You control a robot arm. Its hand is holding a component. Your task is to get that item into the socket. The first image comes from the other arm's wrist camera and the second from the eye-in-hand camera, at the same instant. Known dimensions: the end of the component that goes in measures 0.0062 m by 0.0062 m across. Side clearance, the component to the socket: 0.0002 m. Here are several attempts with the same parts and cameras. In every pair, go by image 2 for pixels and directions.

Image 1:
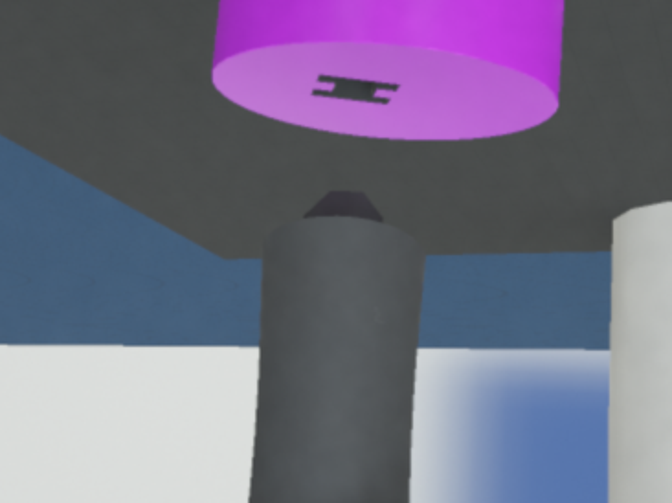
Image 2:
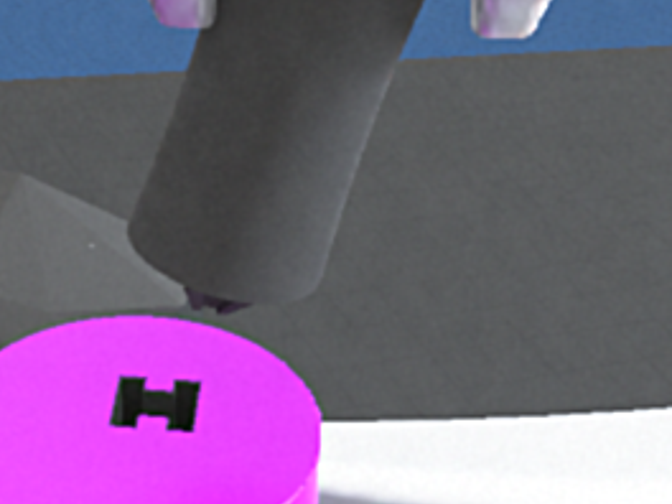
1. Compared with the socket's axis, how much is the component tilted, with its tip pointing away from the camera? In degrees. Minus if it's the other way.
1

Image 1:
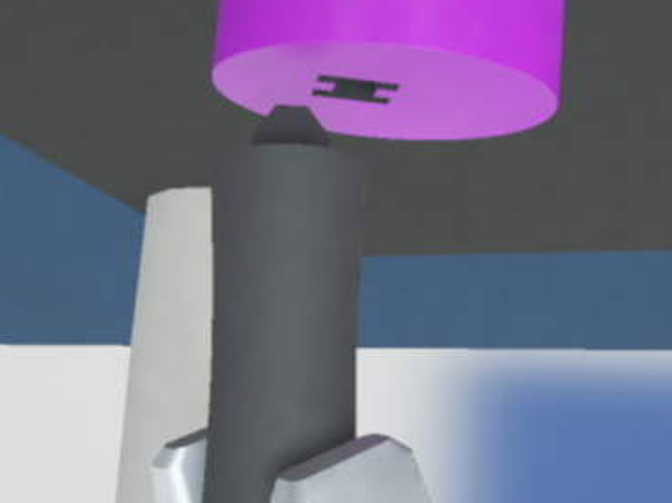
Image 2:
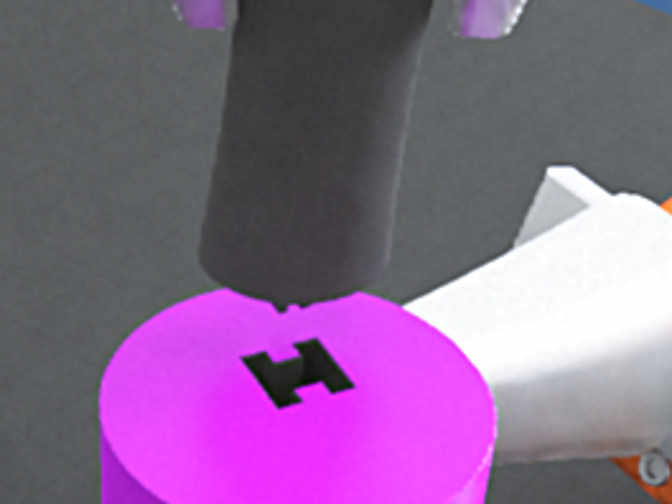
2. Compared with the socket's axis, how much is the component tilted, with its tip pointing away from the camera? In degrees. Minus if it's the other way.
2

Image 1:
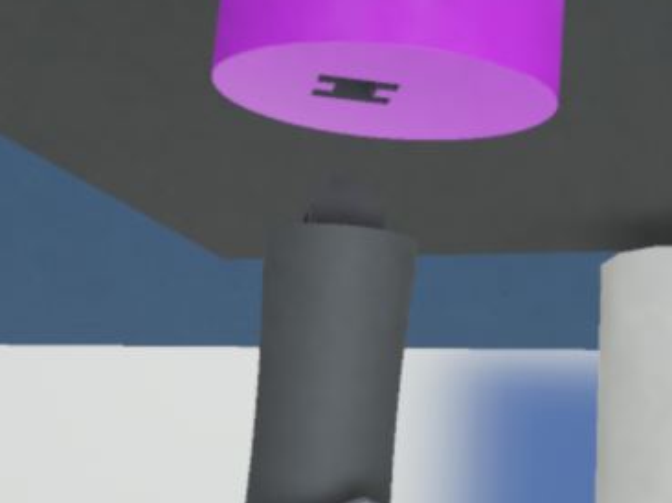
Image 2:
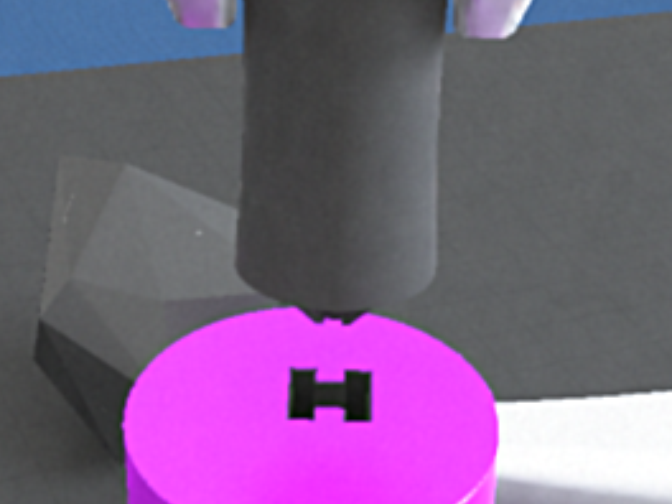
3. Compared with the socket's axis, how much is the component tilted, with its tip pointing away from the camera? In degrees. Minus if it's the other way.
0

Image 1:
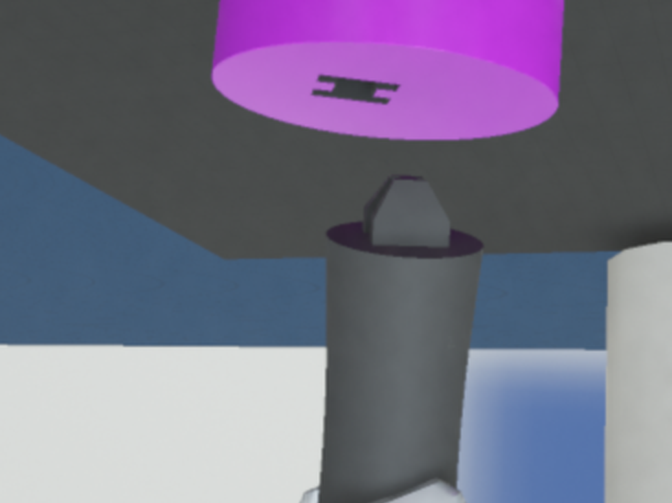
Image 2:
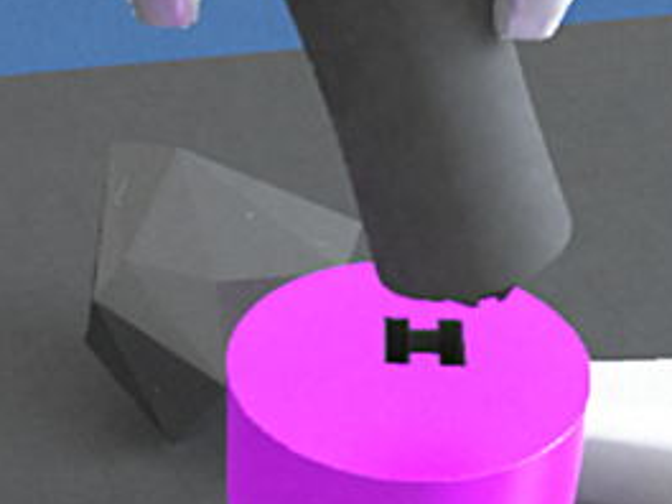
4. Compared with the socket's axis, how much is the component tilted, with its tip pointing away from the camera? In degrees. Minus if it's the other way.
6

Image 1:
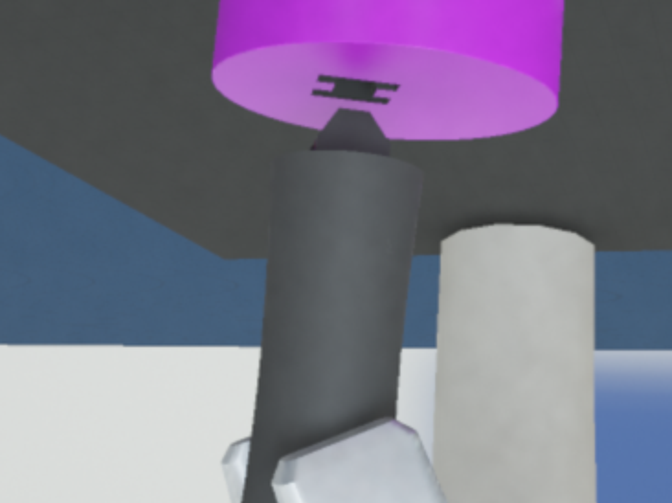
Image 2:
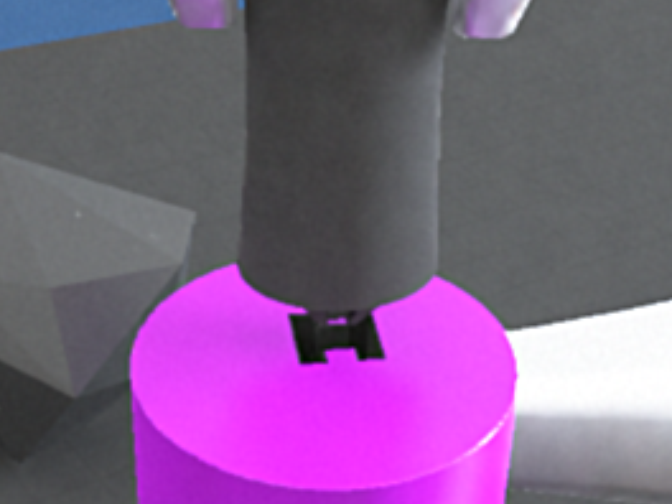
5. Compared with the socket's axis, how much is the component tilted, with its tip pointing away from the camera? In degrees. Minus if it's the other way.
0

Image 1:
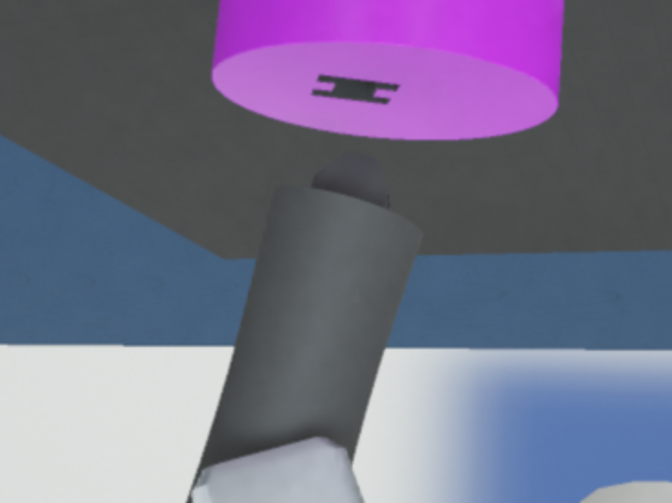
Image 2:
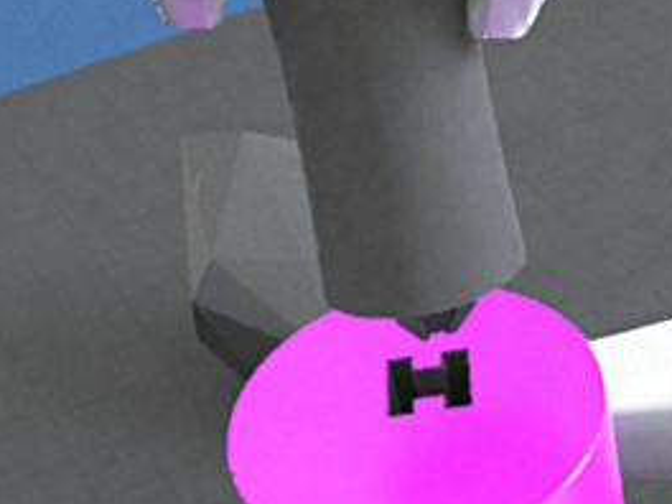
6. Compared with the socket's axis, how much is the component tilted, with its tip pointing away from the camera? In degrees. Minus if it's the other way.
-11
